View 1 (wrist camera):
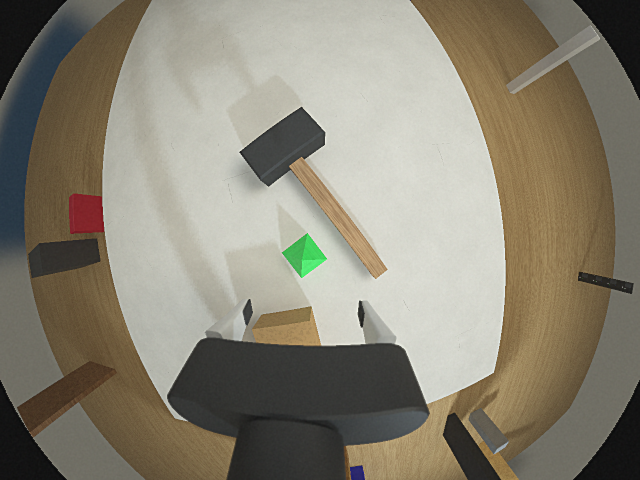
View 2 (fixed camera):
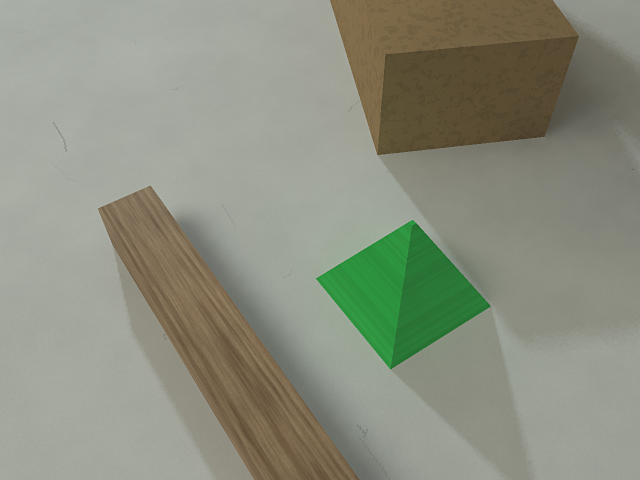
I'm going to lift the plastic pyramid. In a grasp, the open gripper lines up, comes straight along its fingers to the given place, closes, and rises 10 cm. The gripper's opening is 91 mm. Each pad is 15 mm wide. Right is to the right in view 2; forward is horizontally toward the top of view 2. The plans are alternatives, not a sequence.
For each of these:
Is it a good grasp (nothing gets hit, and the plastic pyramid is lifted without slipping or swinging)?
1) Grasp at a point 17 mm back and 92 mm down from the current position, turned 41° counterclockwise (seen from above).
No.
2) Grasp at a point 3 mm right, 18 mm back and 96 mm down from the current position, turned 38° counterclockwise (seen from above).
No.
